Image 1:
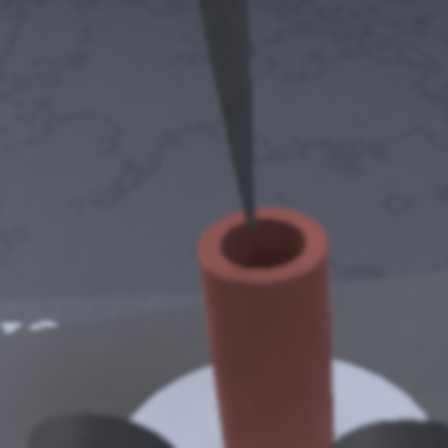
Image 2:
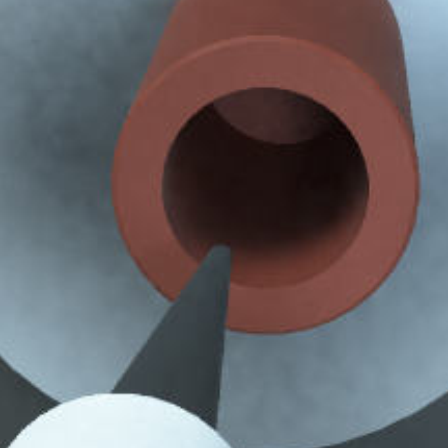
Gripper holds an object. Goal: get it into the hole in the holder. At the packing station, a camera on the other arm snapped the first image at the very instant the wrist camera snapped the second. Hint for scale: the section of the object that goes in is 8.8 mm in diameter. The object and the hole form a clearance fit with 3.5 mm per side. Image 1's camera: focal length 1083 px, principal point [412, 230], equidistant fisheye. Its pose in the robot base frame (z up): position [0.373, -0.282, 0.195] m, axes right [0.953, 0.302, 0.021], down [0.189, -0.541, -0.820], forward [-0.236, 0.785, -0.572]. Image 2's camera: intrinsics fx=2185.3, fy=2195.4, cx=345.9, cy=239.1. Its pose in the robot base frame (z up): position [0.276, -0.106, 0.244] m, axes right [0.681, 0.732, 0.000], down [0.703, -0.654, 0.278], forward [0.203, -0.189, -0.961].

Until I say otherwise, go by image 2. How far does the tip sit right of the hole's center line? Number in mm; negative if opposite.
-2.5
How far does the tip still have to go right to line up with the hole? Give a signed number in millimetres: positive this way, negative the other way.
2.5
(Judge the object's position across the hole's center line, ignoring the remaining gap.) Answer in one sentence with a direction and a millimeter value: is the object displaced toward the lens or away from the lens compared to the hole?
It is displaced 3.7 mm away from the lens.
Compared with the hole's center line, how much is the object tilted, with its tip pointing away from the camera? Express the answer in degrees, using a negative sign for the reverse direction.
-1
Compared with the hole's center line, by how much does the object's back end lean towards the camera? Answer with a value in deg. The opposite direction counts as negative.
-1
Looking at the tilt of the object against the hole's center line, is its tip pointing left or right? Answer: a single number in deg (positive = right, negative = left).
3
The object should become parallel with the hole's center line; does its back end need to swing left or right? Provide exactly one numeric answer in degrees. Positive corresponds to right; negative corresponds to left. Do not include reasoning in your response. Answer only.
3
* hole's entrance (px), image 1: [263, 243]
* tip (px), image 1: [251, 225]
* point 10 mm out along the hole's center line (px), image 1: [259, 196]
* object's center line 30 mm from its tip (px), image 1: [231, 71]
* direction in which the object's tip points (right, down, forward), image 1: [0.02, 0.80, 0.59]
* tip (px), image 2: [220, 256]
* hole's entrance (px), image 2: [265, 189]
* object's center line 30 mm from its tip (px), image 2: [168, 399]
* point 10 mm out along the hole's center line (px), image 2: [260, 225]
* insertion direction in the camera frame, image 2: [0.00, -0.28, 0.96]
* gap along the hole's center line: 6.9 mm
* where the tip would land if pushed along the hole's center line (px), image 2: [225, 230]
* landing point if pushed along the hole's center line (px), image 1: [254, 257]
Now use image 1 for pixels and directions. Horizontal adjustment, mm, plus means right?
1.8 mm
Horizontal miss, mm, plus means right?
-1.8 mm
